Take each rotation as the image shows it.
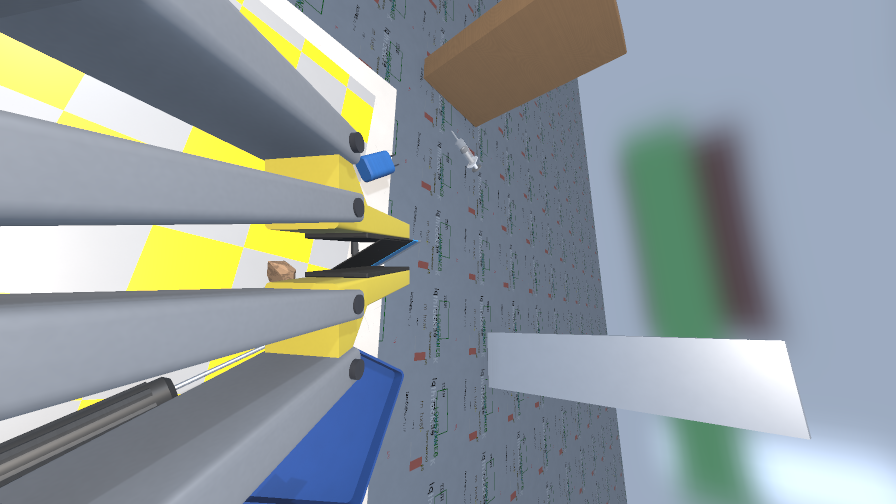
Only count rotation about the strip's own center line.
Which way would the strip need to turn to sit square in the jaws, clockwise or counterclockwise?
clockwise
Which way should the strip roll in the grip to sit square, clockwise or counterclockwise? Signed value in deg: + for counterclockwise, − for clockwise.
-28.9
